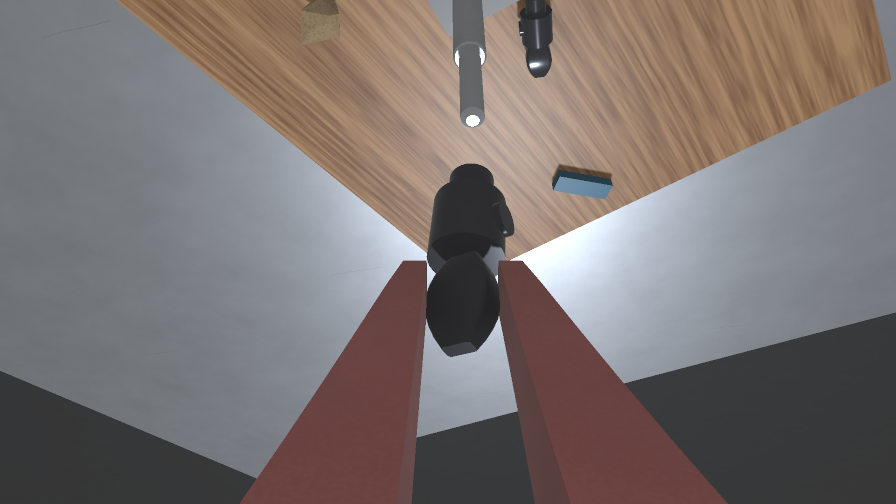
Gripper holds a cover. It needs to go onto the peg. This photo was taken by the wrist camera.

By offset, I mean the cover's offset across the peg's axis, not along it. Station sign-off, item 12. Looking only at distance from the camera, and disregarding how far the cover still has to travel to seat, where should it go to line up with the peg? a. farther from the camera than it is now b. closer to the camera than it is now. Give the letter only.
b
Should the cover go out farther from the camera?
No
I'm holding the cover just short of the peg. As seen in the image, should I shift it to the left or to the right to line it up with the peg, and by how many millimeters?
To the right, 1 mm
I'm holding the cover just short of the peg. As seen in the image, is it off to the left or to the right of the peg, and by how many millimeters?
To the left, 1 mm
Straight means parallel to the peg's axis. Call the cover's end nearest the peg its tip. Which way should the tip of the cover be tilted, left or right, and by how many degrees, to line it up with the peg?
Left, 4.3 degrees
